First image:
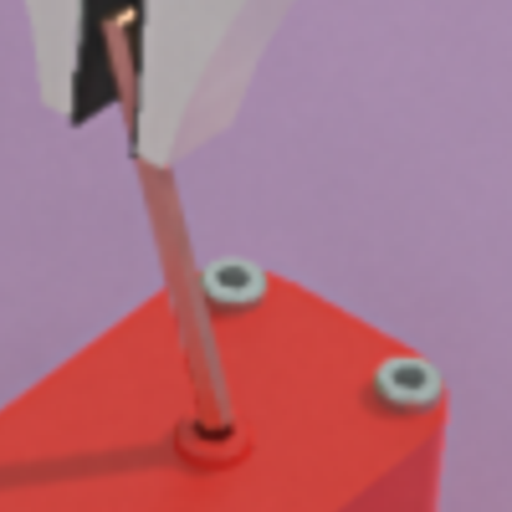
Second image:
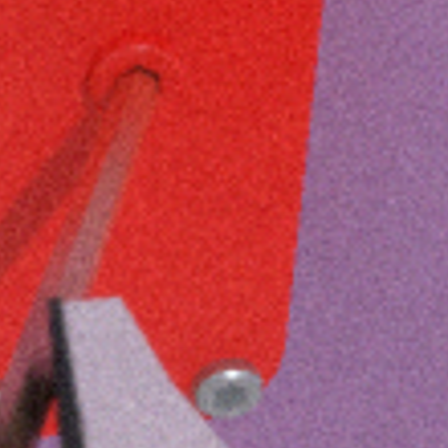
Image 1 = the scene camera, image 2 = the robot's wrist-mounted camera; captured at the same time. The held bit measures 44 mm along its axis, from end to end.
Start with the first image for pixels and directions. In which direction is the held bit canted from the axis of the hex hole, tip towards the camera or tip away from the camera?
Towards

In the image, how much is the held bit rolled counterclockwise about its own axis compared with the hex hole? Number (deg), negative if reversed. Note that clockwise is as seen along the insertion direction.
1

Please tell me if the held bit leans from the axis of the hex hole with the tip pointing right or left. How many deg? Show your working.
Tip at [217, 422]
30 mm back along its center line: [148, 148]
If it were straight, that would be at [234, 181]
The difference has a component of 88.4 px left
At about 10.75 px/mm, that's 88.4 / 10.75 = 8.2 mm
Its tail end leans asin(8.2 / 30) = 16° that way, so its tip points right
Answer: Right, 16 degrees
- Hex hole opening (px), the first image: [214, 429]
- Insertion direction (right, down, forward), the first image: [0.01, 0.76, 0.65]
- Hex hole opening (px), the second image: [137, 87]
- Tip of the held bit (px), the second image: [138, 87]
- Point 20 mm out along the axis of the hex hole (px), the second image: [180, 257]
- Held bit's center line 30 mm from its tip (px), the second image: [40, 358]
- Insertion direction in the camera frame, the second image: [-0.09, -0.67, 0.73]
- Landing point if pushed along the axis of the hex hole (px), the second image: [137, 82]
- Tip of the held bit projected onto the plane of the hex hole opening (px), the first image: [217, 426]

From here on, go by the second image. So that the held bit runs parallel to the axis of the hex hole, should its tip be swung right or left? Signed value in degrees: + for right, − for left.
-20

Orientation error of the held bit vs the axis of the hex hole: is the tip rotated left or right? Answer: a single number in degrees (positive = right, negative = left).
20
